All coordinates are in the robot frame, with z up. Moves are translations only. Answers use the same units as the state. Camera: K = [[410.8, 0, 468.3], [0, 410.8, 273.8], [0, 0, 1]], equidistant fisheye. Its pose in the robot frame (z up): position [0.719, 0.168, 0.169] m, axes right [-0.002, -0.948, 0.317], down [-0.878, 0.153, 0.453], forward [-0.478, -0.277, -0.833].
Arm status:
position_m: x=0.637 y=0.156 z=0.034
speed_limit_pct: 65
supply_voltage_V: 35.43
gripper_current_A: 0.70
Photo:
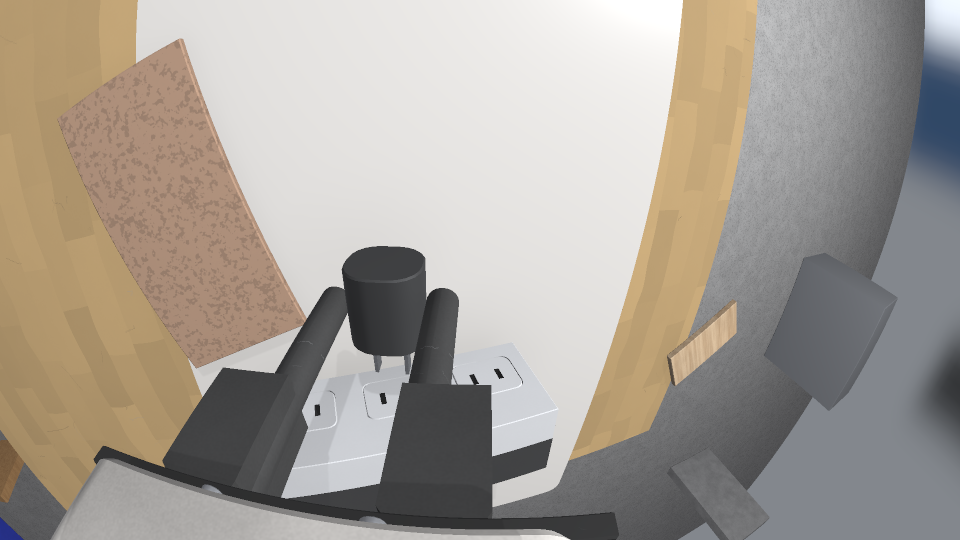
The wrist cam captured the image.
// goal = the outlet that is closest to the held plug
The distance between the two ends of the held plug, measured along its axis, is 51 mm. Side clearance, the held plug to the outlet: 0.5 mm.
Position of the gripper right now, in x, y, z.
x=0.637 y=0.156 z=0.034

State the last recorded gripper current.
0.70 A

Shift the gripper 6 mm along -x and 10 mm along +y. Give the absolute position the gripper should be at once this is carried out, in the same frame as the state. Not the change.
x=0.631 y=0.166 z=0.034
